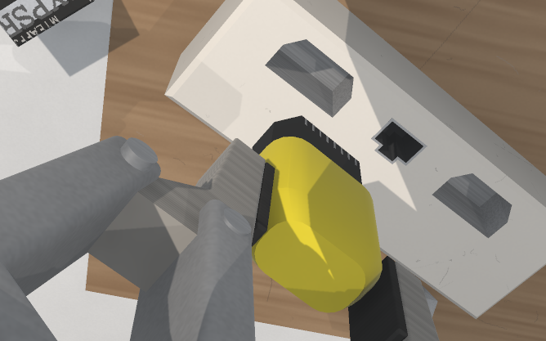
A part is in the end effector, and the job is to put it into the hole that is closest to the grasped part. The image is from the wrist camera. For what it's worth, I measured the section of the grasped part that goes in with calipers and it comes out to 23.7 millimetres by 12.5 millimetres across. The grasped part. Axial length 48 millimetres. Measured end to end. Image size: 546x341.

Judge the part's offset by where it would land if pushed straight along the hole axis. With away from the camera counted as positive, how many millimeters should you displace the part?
2 mm
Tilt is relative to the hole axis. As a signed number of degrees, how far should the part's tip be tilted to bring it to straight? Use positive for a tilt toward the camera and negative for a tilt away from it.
+8.4°
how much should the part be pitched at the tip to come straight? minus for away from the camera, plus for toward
+8.4°
